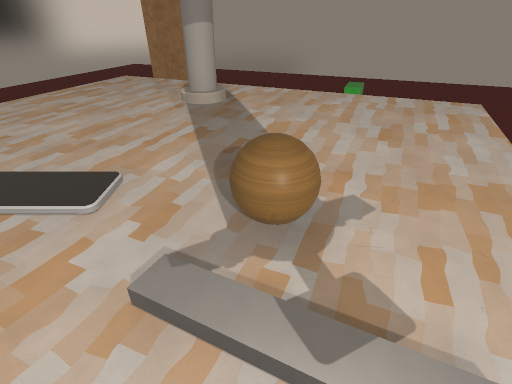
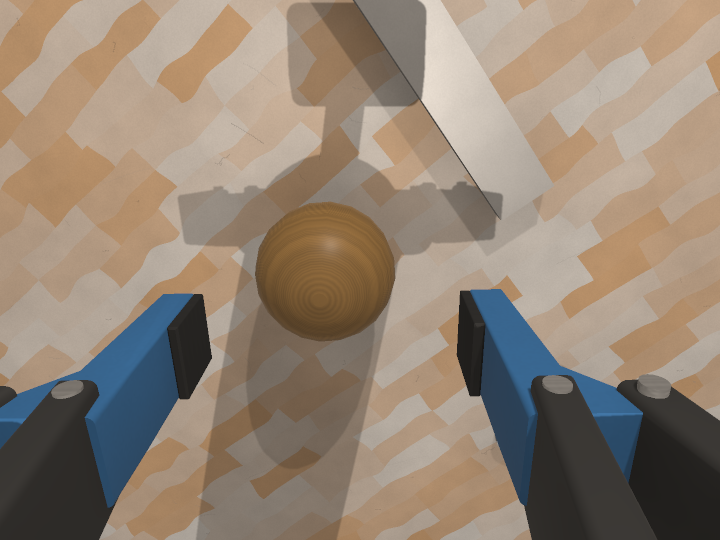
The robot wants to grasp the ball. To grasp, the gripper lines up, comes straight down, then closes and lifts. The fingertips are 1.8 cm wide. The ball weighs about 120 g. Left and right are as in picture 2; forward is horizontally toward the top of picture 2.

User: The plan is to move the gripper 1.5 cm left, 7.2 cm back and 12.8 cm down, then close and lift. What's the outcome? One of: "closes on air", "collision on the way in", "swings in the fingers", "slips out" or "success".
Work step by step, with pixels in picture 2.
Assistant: Open fingertips: (265, 337) and (382, 335)
Their height above the table: 4.0 cm
Way in: clear.
The fingers overlap it by 2.0 cm from their tips.
They meet a corner or a slope.
That's too steep for friction to hold.
Answer: slips out
